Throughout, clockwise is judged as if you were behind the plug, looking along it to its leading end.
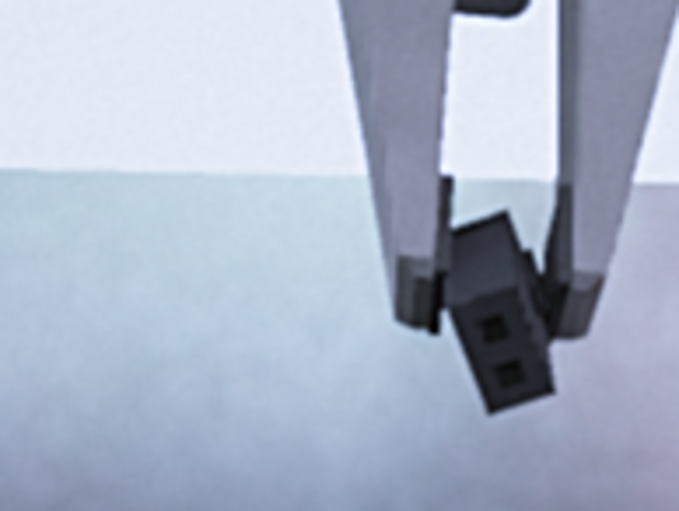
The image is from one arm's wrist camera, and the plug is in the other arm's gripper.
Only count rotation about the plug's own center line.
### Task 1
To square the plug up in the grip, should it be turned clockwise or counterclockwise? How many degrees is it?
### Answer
25 degrees counterclockwise
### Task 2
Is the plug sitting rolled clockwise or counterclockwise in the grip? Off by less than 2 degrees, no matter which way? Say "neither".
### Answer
clockwise
